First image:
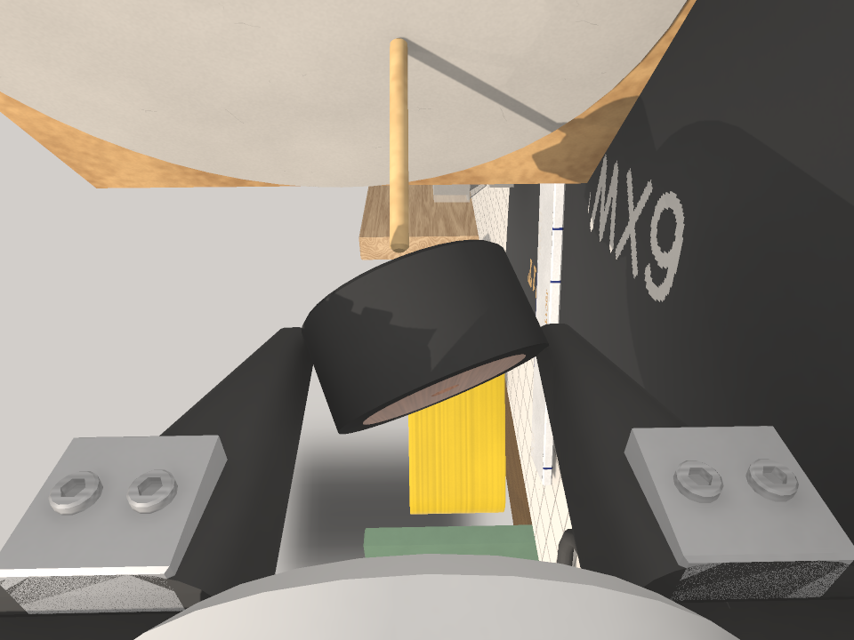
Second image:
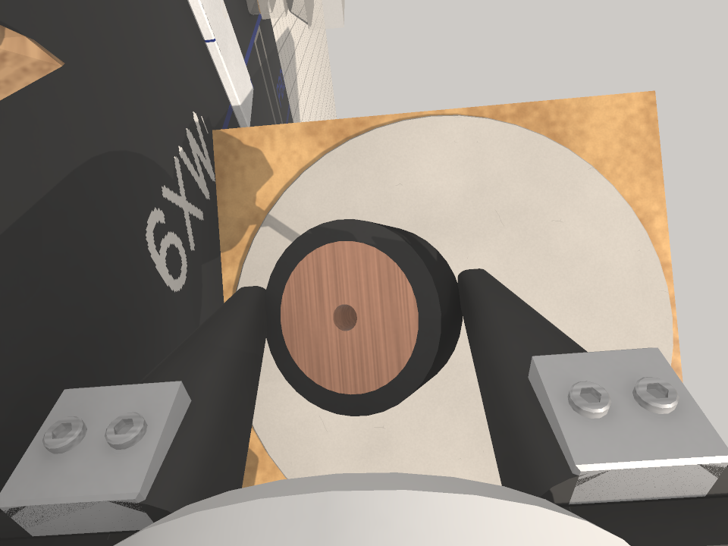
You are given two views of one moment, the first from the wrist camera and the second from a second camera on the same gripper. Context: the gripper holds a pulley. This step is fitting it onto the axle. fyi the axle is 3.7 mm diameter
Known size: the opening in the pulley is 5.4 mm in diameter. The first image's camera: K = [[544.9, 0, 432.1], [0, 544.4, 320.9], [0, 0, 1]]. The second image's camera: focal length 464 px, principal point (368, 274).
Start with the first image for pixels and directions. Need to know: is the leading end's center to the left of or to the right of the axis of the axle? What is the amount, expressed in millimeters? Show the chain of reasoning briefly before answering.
Leading end at (404, 293), axle at (399, 250)
Gap along the axis ≈ 8.7 mm
Pushed straight on, it lands at (404, 248)
Its miss has a component of 5.1 px to the right
Scale that way ≈ 5.33 px/mm
Offset = 5.1 / 5.33 = 1.0 mm
Answer: 1.0 mm right

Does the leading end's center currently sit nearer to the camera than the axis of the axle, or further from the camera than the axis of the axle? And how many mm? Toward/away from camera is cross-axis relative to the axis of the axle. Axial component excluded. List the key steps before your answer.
Leading end at (404, 293), axle at (399, 250)
Gap along the axis ≈ 8.7 mm
Pushed straight on, it lands at (404, 248)
Its miss has a component of 1.9 px nearer to the camera
Scale that way ≈ 1.92 px/mm
Offset = 1.9 / 1.92 = 1.0 mm
Answer: 1.0 mm nearer

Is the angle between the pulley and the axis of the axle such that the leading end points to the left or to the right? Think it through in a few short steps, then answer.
Leading end at (404, 293)
10 mm back along its center line: (425, 342)
If it were straight, that would be at (404, 346)
The difference has a component of 20.4 px to the right
At about 5.58 px/mm, that's 20.4 / 5.58 = 3.7 mm
Its back end leans asin(3.7 / 10) = 22° that way, so its leading end points to the left
Answer: Left

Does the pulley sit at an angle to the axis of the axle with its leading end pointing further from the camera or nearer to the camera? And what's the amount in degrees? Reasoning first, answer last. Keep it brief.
If it were straight, the pulley would be seen about 74° from end-on
It's seen about 73° from end-on
Its back end leans 74 - 73 = 1° nearer to the camera, so its leading end points further from the camera
Answer: 1° further
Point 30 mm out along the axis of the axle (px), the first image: (399, 411)
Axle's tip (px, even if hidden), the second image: (384, 303)
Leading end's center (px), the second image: (380, 309)
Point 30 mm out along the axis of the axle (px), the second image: (384, 309)
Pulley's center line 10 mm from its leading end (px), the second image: (363, 313)
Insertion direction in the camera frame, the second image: [0.04, 0.03, 1.00]
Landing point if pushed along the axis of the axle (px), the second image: (381, 307)
